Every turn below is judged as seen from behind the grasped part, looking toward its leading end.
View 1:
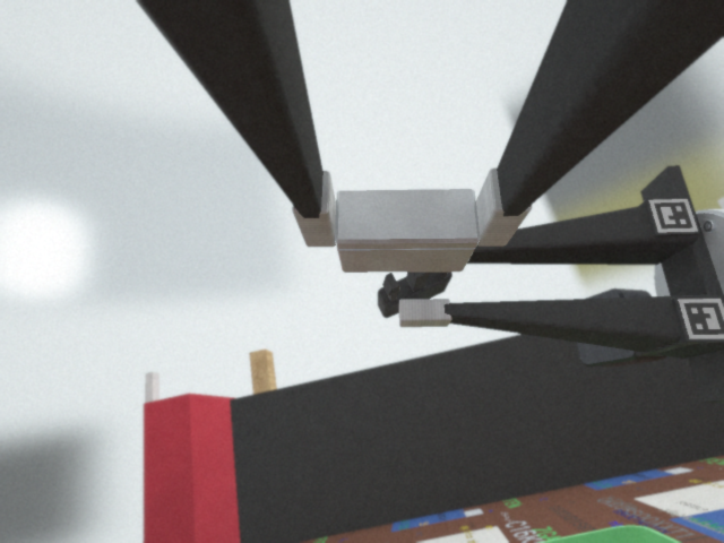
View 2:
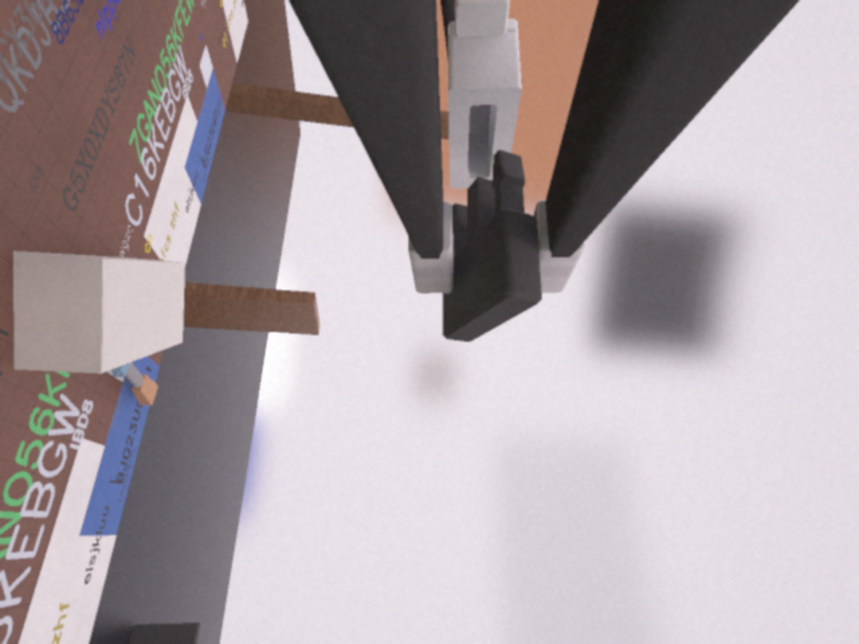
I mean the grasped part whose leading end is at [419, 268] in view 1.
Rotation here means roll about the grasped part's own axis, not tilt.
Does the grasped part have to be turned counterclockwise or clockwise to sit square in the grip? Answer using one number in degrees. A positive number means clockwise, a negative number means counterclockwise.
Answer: -25

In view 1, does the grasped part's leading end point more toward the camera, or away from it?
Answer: Toward
